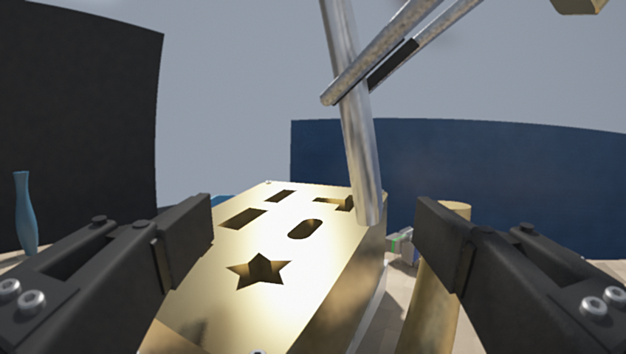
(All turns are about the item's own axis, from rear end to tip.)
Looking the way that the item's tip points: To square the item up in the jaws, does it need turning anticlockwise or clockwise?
Clockwise
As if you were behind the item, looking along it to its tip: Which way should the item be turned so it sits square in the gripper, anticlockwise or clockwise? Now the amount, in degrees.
15° clockwise
